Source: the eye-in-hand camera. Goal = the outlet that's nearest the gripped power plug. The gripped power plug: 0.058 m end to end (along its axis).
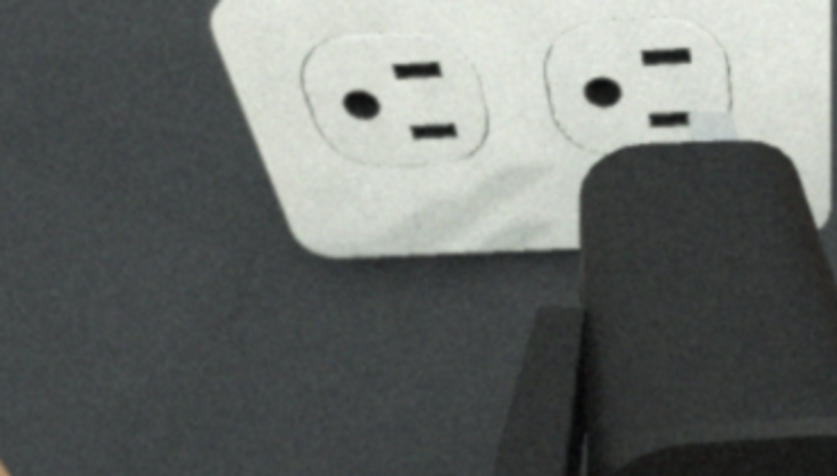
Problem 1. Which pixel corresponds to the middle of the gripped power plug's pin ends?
(672, 149)

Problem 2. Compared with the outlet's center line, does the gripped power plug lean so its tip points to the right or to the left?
left

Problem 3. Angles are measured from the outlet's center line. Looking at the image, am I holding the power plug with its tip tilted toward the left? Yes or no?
Yes

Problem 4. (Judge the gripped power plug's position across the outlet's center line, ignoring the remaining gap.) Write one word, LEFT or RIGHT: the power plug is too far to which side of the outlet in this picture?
RIGHT

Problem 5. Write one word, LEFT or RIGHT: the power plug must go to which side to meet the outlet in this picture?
LEFT

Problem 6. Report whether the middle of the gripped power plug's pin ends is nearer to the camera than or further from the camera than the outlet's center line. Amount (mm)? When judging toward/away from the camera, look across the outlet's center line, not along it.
1.7 mm nearer

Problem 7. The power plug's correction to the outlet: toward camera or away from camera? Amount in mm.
Away from camera, 1.7 mm.

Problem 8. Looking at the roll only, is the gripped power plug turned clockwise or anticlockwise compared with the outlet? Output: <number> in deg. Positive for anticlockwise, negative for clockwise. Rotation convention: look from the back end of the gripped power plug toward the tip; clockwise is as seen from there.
-7

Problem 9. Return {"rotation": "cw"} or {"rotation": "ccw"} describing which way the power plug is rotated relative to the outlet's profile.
{"rotation": "cw"}

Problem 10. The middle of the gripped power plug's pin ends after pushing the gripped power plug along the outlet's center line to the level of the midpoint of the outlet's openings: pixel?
(674, 84)

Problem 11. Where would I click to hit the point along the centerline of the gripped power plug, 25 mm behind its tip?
(694, 277)

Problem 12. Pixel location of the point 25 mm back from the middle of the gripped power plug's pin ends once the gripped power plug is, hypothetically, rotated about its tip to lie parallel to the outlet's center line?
(668, 279)

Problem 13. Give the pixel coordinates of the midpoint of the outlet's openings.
(638, 90)
